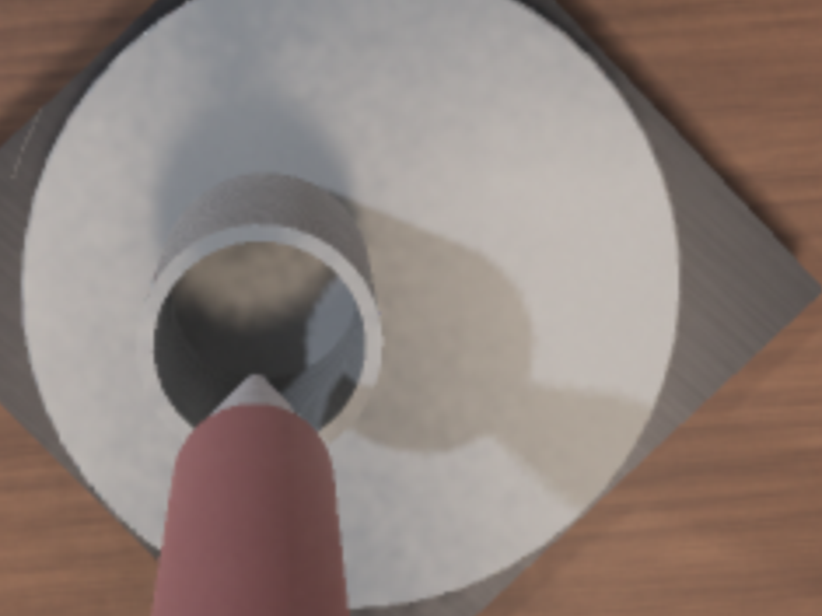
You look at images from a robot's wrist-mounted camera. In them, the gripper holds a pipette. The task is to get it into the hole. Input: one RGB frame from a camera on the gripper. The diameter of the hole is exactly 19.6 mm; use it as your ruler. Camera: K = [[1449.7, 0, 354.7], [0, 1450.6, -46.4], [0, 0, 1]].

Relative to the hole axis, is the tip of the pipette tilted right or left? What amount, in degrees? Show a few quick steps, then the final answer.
Tip at [255, 387]
30 mm back along its center line: [252, 545]
If it were straight, that would be at [242, 541]
The difference has a component of 10.1 px right
At about 14.41 px/mm, that's 10.1 / 14.41 = 0.7 mm
Its back end leans asin(0.7 / 30) = 1° that way, so its tip points left
So: 1° left
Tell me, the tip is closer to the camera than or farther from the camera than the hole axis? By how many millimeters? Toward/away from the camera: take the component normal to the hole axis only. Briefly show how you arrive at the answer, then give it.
Tip at [255, 387], hole at [259, 346]
Gap along the axis ≈ 2.9 mm
Pushed straight in, it lands at [256, 375]
Its miss has a component of 30.0 px farther from the camera
Scale that way ≈ 10.68 px/mm
Offset = 30.0 / 10.68 = 2.8 mm
So: 2.8 mm farther
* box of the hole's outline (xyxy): [153, 241, 365, 449]
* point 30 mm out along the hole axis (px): [248, 484]
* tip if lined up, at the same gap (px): [258, 356]
